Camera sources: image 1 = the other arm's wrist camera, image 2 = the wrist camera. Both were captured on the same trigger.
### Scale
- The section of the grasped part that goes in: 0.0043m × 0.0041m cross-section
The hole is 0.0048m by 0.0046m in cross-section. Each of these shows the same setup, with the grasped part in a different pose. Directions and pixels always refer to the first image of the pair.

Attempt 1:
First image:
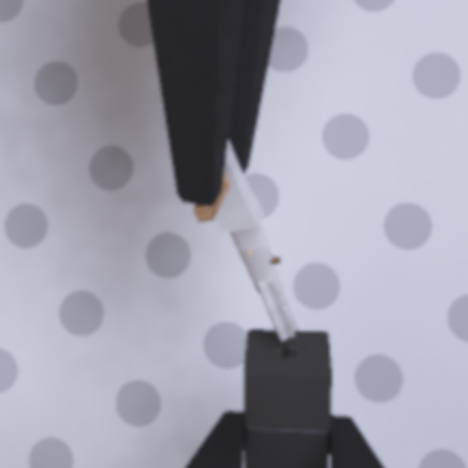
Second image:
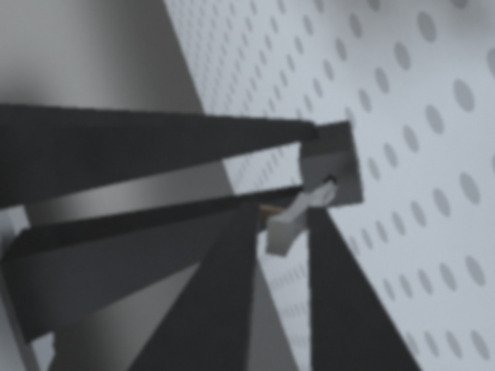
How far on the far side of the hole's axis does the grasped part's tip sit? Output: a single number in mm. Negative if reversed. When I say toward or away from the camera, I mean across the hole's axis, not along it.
0.0

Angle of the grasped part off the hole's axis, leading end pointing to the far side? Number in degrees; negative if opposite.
9

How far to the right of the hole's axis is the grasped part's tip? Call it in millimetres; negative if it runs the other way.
0.0

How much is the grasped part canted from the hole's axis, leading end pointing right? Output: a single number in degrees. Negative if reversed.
18

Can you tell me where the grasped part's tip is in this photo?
[287, 333]

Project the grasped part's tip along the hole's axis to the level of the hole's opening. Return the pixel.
[287, 351]

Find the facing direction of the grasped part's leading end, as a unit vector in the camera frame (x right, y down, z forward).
[0.35, 0.82, 0.45]

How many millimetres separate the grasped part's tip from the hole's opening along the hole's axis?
4.1 mm

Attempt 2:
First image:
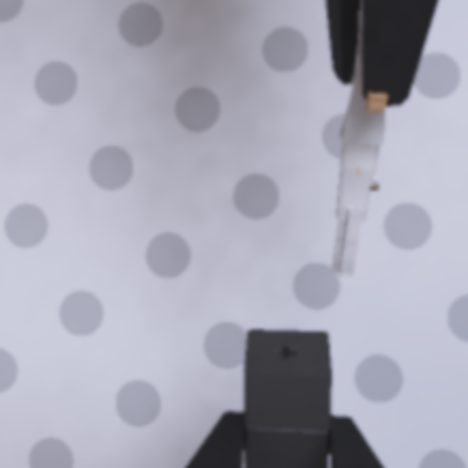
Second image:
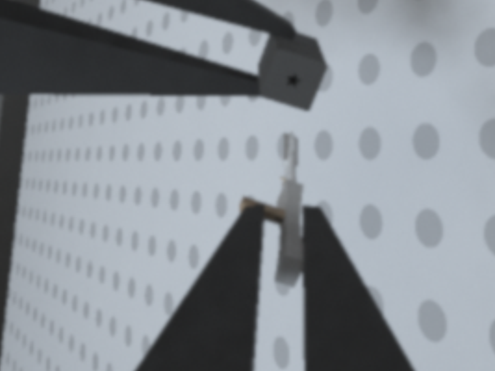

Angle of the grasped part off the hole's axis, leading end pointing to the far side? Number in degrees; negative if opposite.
3

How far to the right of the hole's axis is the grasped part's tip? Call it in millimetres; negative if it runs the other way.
10.1

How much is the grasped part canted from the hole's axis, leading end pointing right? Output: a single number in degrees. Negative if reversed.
-5

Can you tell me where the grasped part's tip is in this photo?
[343, 271]

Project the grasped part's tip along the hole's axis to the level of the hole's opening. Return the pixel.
[340, 350]

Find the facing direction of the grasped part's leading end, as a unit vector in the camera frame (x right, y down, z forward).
[-0.05, 0.91, 0.42]

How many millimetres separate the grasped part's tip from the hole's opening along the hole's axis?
17.2 mm

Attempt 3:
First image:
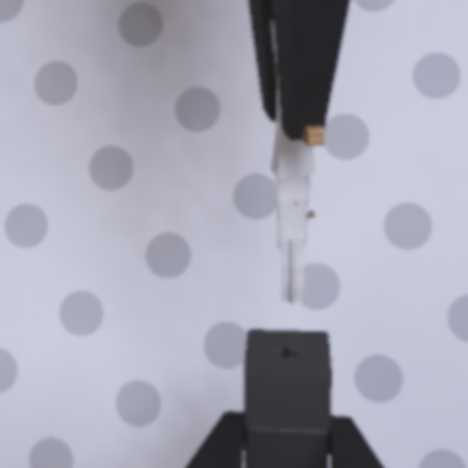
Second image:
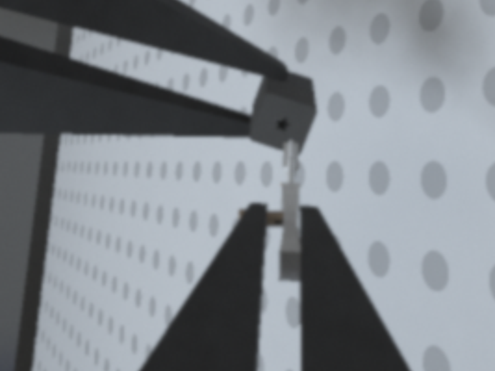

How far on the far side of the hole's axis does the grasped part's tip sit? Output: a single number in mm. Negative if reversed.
2.5

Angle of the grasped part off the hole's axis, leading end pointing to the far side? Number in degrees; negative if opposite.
2

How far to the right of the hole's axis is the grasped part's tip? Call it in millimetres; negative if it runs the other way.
0.7

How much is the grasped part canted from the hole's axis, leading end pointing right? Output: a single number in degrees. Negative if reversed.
0

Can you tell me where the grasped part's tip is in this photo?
[291, 299]

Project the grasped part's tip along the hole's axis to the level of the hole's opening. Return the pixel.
[291, 344]

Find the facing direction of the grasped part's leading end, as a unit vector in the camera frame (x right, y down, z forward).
[0.04, 0.92, 0.38]

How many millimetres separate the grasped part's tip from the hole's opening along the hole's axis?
10.1 mm

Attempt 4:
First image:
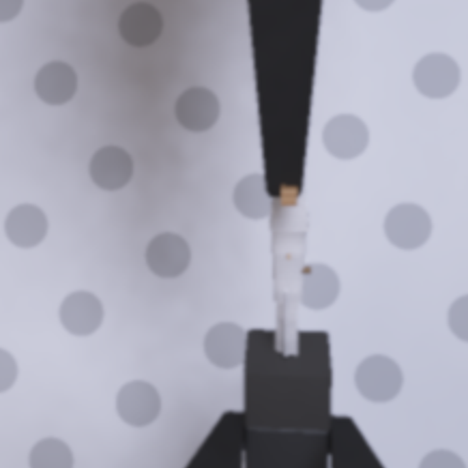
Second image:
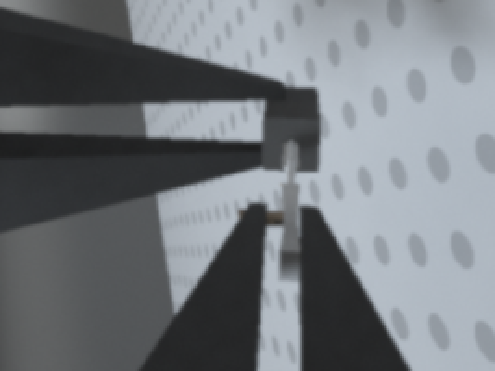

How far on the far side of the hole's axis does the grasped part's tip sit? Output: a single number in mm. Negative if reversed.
0.0

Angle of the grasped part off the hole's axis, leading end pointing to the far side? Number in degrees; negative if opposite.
0

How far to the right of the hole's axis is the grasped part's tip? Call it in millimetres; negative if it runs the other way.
0.0

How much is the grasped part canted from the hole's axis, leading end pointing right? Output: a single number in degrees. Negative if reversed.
0

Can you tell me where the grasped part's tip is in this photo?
[287, 351]

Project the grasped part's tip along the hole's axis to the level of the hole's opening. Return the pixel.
[287, 351]

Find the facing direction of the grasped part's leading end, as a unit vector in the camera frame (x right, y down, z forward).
[0.03, 0.93, 0.36]

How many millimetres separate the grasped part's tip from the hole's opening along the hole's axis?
0.1 mm
